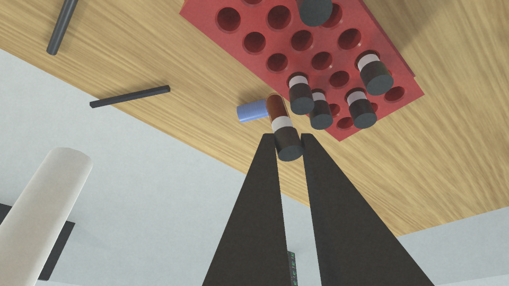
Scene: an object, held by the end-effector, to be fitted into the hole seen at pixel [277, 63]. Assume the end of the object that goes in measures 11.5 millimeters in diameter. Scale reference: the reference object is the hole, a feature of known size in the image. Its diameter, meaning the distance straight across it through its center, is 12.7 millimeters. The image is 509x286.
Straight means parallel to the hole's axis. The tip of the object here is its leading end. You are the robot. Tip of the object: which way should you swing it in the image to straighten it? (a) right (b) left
a

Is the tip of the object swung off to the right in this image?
No.

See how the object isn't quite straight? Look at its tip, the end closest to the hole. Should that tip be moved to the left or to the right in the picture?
Right

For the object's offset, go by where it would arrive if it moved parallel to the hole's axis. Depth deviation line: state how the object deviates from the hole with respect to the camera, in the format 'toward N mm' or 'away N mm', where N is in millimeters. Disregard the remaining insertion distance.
away 16.8 mm

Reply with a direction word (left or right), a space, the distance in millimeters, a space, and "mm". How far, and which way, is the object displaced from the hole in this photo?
left 4.4 mm

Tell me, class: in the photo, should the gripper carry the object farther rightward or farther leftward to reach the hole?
It should carry it farther rightward.

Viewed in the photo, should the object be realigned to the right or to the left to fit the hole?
Right

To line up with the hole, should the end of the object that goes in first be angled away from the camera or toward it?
away
